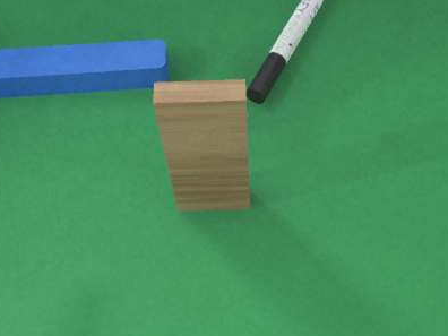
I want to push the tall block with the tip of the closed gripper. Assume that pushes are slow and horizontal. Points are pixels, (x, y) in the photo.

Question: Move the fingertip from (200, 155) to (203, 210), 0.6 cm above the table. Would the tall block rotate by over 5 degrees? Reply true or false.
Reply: true
